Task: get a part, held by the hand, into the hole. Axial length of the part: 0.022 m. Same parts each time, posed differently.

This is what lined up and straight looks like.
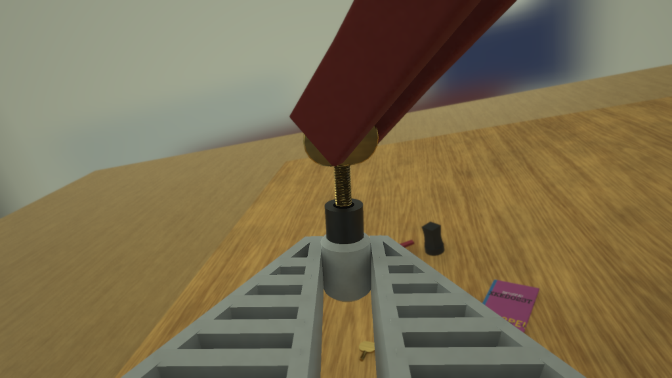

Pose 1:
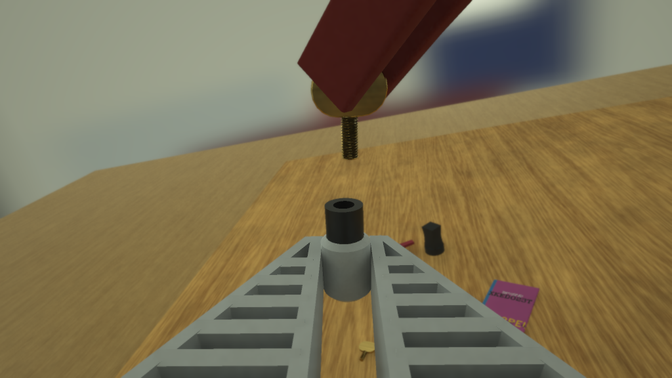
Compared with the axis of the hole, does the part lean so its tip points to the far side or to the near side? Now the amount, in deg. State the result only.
Far side, 2°

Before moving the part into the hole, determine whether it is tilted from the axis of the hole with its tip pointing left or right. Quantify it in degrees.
Left, 1°

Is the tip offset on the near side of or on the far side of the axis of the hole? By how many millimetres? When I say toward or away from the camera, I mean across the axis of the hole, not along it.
Far side, 3 mm

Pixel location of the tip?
[349, 157]

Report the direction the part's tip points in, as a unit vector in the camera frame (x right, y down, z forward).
[0.02, 0.93, 0.37]

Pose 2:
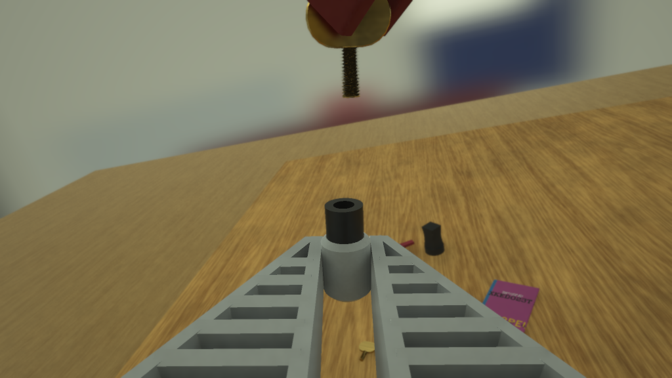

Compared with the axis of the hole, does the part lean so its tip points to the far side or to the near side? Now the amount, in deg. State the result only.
0°

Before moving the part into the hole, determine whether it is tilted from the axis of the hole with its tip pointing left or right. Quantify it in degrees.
0°

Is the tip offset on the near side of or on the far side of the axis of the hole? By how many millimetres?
Near side, 2 mm

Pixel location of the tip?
[351, 96]

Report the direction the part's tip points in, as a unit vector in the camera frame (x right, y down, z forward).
[0.05, 0.94, 0.33]

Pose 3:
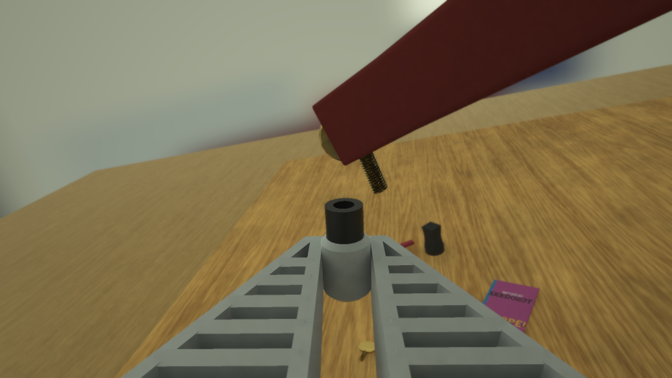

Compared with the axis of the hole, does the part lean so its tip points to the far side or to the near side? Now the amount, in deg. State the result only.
Near side, 1°

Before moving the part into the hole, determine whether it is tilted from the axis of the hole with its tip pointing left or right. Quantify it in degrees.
Right, 21°

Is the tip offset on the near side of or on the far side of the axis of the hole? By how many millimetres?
Far side, 2 mm

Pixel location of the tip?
[380, 190]

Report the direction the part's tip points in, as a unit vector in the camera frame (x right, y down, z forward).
[0.40, 0.88, 0.27]

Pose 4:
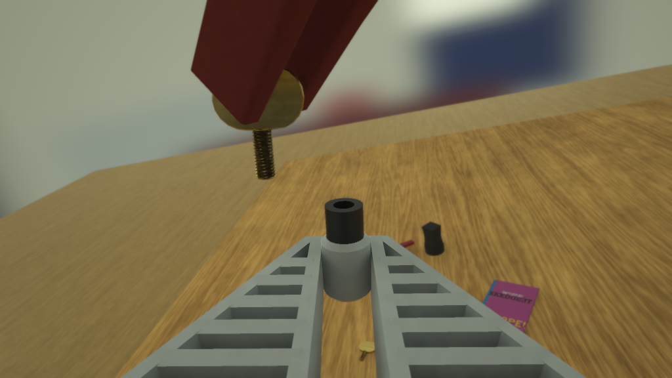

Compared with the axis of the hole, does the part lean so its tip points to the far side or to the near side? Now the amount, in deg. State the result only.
Far side, 1°

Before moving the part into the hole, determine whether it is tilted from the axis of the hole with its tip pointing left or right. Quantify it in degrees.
Left, 2°

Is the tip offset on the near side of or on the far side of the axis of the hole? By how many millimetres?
Near side, 10 mm

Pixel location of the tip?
[265, 177]

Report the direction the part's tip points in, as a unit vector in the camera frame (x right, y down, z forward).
[0.02, 0.94, 0.35]

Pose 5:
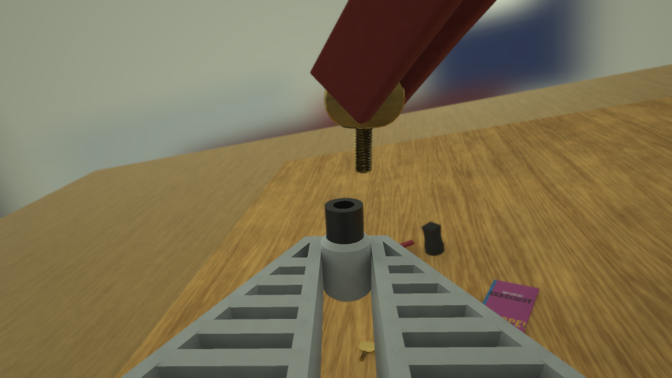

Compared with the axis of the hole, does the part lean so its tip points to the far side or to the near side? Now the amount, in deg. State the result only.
Far side, 2°

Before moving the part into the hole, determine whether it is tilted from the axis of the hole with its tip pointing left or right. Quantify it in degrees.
Left, 3°

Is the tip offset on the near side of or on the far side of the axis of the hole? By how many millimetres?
Near side, 3 mm

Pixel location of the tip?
[363, 170]

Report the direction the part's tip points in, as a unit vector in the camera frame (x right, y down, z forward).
[0.01, 0.93, 0.36]

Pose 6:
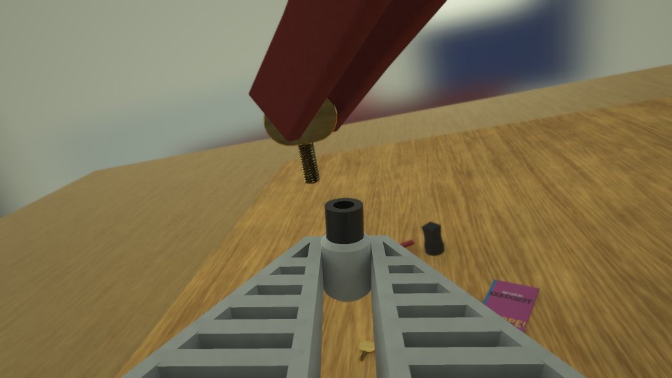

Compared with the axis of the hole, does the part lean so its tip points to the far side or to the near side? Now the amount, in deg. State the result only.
Far side, 3°

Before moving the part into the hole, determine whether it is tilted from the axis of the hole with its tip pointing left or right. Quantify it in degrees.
Right, 6°

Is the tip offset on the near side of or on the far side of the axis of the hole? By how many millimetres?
Far side, 5 mm

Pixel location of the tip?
[312, 181]

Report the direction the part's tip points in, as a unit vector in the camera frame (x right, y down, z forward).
[0.15, 0.91, 0.37]

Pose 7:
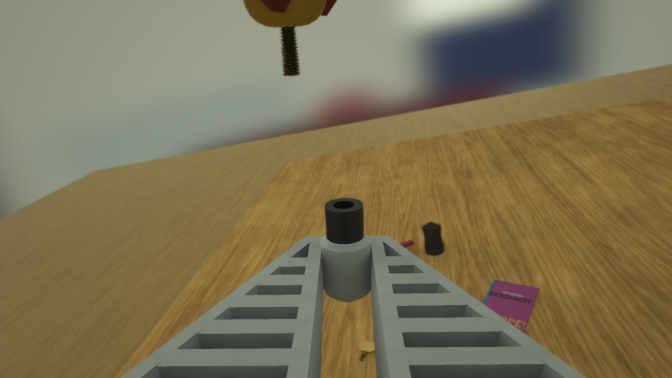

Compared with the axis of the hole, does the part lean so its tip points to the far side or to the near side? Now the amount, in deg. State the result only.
Far side, 5°

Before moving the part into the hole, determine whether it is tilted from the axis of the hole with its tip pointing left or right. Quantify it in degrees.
0°

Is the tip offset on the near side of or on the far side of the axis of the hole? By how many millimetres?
Far side, 3 mm

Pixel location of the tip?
[291, 75]

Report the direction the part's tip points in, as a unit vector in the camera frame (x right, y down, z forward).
[0.04, 0.91, 0.41]
